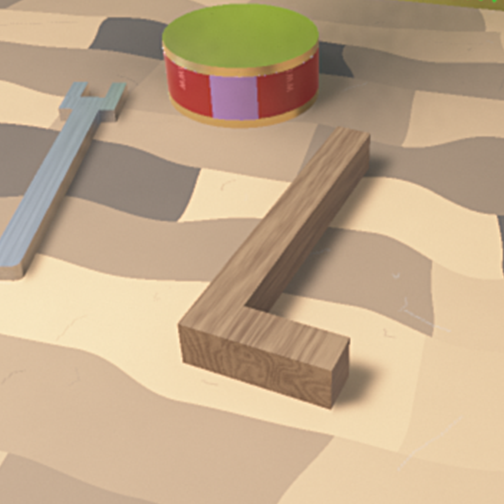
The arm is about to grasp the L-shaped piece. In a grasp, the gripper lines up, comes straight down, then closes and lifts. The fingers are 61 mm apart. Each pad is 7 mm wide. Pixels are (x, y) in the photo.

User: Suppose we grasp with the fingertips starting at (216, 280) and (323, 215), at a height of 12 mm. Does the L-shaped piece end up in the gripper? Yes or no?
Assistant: No
